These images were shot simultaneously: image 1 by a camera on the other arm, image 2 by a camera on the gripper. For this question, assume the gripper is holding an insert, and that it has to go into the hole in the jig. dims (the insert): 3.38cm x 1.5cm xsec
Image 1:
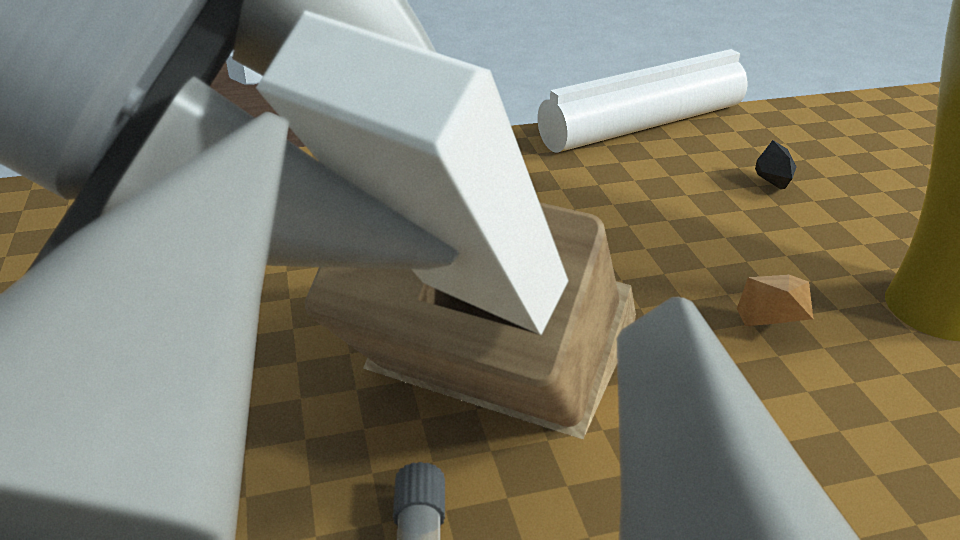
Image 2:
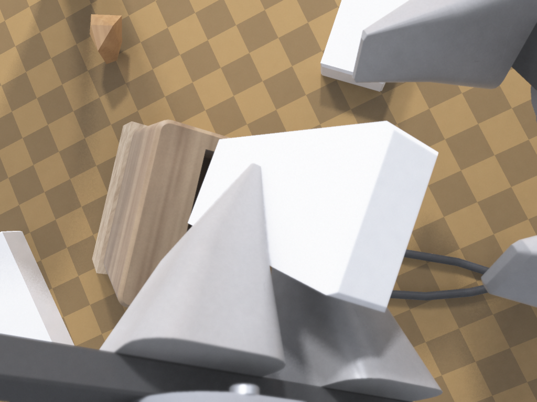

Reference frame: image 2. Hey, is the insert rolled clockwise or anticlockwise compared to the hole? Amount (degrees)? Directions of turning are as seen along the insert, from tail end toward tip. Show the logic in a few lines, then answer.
Across its tip, its midline runs from (205, 225) to (234, 150)
Matched to the hole, that would run from (211, 226) to (229, 148)
So it's rolled about 8° clockwise
So: Clockwise, 8 deg
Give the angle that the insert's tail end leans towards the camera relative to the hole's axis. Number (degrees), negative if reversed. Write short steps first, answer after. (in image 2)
If it were straight, the insert would be seen about 20° from end-on
It's seen about 20° from end-on
Its tail end leans 20 - 20 = 0°
So: 0
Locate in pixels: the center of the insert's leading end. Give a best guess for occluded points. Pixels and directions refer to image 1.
(495, 283)
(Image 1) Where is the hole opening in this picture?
(487, 289)
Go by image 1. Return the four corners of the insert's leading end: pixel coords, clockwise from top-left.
(453, 239), (562, 284), (539, 330), (430, 282)
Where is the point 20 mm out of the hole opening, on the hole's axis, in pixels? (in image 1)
(468, 262)
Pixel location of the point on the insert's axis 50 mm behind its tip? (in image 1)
(442, 197)
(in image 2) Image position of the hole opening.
(213, 195)
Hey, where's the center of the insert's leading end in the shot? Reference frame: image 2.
(220, 187)
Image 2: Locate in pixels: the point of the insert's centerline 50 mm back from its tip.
(281, 199)
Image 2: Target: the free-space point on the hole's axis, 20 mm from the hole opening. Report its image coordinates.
(232, 199)
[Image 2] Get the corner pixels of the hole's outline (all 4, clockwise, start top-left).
(205, 149), (240, 158), (221, 239), (186, 233)
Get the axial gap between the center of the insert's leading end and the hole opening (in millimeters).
6.1 mm
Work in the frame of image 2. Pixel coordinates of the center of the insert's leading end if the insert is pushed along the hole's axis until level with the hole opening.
(214, 186)
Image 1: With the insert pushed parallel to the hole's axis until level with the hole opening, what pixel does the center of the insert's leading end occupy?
(499, 291)
